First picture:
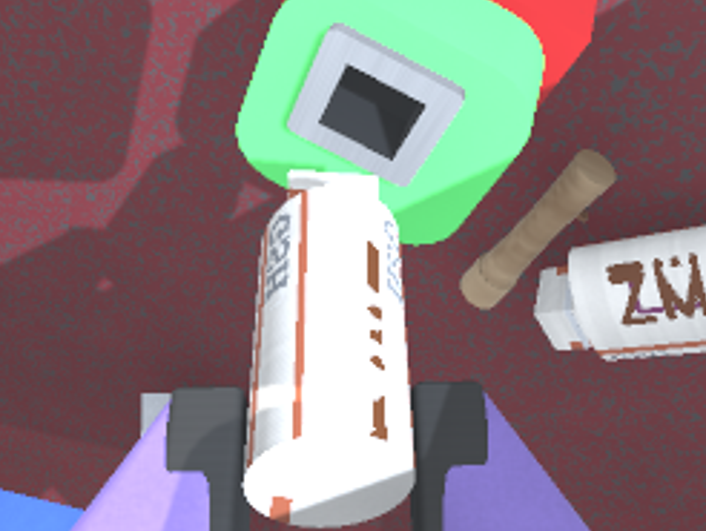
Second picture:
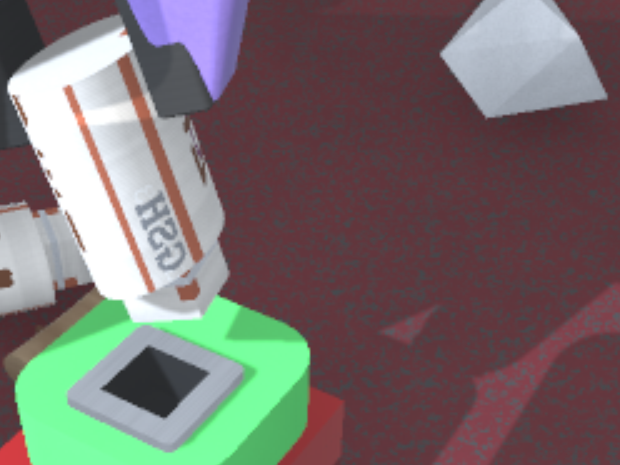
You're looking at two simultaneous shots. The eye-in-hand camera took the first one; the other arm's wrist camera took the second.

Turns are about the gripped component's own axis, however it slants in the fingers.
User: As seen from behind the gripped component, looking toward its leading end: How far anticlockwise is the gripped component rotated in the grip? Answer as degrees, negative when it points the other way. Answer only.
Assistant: -7
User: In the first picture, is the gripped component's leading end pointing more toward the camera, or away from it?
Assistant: away
